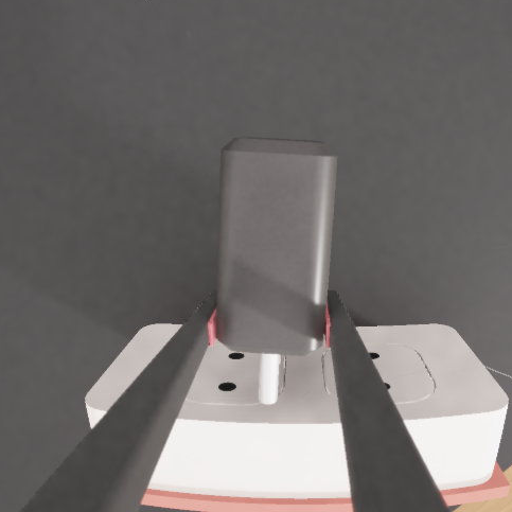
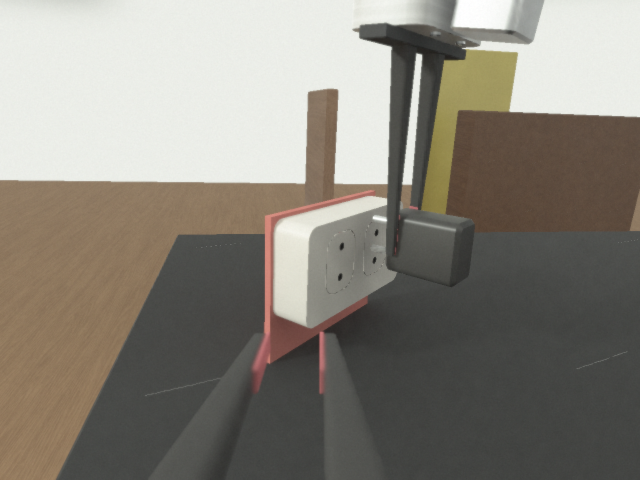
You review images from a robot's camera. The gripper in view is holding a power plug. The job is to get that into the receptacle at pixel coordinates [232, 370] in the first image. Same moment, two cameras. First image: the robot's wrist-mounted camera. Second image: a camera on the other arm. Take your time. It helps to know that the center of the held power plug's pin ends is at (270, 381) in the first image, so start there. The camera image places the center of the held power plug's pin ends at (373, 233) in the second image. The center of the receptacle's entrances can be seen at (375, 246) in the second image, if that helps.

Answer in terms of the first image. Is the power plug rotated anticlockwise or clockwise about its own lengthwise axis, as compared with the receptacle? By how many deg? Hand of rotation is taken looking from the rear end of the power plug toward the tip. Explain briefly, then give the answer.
Across its tip, its midline runs from (262, 380) to (278, 381)
Matched to the receptacle, that would run from (262, 380) to (278, 381)
So it's rolled about 0°
So: 0 deg

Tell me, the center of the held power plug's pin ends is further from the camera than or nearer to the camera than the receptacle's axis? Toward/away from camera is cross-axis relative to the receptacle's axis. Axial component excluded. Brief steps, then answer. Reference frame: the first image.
The first image: tip at (270, 381), receptacle at (232, 370)
The second image: tip at (373, 233), receptacle at (375, 246)
Let g be the gap along the axis, d the offset away from the first image's camera, and s the offset to the right in the first image
s ≈ 10.1 mm
In the first image it looks -3.2 mm out along the axis: 0.88 g + 0.47 d - 0.02 s = -3.2
In the second image it looks -7.9 mm across the axis (down is positive): 0.9 d + 0.44 s = -7.9
Solving: g = 3.9 mm, d = -13.7 mm
So: nearer

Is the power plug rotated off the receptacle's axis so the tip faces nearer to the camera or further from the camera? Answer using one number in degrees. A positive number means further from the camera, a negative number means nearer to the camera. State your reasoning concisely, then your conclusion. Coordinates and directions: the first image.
If it were straight, the power plug would be seen about 61° from end-on
It's seen about 60° from end-on
Its rear end leans 61 - 60 = 1° nearer to the camera, so its tip points further from the camera
So: 1

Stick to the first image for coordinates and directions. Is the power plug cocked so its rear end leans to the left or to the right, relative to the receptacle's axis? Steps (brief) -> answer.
Tip at (270, 381)
50 mm back along its center line: (279, 184)
If it were straight, that would be at (266, 183)
The difference has a component of 12.9 px to the right
At about 4.4 px/mm, that's 12.9 / 4.4 = 2.9 mm
Its rear end leans asin(2.9 / 50) = 3° that way, so its tip points to the left
So: right

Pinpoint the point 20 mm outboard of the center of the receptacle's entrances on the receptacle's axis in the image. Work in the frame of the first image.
(228, 305)

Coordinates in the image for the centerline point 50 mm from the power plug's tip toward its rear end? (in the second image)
(448, 249)

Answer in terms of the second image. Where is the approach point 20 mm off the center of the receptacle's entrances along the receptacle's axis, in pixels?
(403, 253)

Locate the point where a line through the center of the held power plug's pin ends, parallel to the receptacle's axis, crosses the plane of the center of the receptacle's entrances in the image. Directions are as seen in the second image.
(367, 231)

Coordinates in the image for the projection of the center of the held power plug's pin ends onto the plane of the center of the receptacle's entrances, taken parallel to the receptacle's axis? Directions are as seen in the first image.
(270, 393)
